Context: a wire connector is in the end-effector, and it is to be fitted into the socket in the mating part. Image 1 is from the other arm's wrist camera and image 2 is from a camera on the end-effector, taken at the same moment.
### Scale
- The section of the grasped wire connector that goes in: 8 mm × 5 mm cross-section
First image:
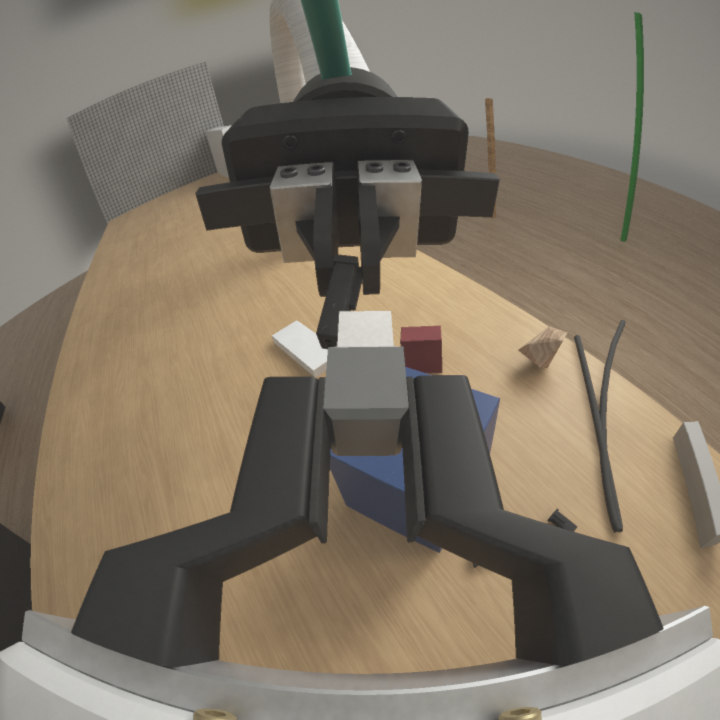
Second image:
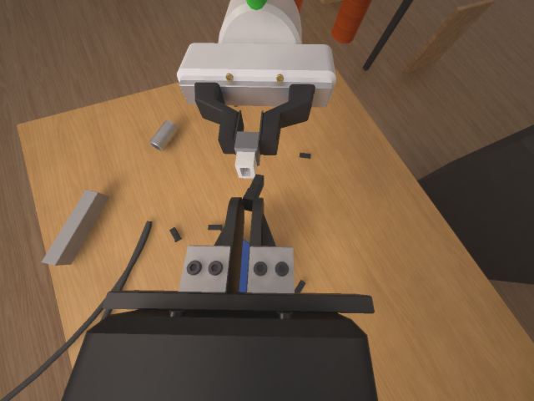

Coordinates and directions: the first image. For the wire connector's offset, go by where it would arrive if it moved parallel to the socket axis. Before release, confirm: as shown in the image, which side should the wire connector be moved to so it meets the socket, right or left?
Right
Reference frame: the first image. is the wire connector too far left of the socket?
yes
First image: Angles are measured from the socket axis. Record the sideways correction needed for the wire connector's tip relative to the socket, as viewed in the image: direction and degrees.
Right, 9.9°
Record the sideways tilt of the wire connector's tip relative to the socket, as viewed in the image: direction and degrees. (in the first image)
Left, 9.9°
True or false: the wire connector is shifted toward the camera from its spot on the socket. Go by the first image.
False
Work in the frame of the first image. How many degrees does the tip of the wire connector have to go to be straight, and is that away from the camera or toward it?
18.6°, toward the camera
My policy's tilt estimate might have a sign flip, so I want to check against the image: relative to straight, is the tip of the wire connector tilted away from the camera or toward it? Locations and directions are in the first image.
The tip is tilted away from the camera.
